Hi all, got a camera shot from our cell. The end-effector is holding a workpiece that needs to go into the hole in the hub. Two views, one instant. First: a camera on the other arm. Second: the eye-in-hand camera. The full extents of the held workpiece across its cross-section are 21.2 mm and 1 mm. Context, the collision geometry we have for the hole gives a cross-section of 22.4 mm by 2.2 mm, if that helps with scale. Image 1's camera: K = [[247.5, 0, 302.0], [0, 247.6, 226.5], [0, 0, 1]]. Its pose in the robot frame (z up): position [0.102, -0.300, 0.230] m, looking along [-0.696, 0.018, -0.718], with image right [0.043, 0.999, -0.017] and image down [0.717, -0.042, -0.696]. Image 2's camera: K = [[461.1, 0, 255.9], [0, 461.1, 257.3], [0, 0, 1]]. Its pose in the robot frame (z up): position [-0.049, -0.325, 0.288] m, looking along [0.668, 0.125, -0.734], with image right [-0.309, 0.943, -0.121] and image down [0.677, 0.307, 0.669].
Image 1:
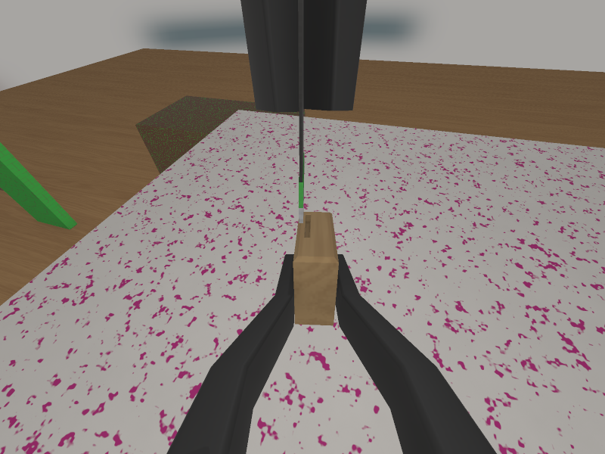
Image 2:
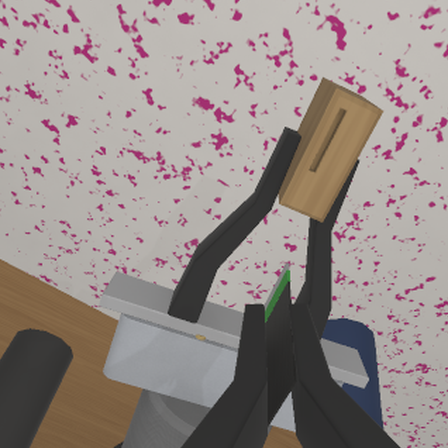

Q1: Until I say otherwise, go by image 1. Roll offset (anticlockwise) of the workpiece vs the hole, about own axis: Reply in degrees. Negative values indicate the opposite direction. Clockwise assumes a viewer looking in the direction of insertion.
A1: 2
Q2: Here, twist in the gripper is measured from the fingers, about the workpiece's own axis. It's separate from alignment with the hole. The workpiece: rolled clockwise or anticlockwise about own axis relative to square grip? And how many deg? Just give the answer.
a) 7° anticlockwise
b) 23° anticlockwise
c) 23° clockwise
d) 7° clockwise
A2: c
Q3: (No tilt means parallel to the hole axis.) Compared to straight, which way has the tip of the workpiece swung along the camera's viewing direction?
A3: Away from the camera
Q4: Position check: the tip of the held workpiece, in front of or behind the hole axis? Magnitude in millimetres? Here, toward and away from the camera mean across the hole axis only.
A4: 43.2 mm in front
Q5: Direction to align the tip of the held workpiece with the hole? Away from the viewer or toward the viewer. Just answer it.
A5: away
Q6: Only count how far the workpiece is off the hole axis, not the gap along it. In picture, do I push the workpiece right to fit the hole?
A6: Yes
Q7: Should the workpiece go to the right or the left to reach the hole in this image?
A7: The right
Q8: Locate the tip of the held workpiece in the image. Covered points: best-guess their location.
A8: (301, 202)
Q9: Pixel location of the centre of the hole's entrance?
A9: (307, 224)
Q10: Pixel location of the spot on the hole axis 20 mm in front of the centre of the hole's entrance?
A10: (308, 184)
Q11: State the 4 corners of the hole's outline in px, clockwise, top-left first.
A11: (306, 214), (310, 214), (309, 237), (304, 237)
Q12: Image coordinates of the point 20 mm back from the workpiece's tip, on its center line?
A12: (301, 120)
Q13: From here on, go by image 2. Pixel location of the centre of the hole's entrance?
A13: (327, 141)
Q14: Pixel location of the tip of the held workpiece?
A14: (274, 289)
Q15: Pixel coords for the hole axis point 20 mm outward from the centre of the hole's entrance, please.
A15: (336, 157)
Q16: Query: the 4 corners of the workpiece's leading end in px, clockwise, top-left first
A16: (286, 262), (289, 263), (262, 314), (259, 313)
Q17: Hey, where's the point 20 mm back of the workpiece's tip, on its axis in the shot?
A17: (274, 330)
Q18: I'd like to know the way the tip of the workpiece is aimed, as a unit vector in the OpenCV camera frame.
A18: [0.02, -0.51, 0.86]
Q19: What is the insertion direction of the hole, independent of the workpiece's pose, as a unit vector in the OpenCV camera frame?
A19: [0.00, -0.45, 0.89]
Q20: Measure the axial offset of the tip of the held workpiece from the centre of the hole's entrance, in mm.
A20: 30.3
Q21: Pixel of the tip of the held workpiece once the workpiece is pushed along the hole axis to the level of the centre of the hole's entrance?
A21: (271, 247)
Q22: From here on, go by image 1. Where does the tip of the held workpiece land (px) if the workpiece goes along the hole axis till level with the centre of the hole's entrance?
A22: (302, 288)
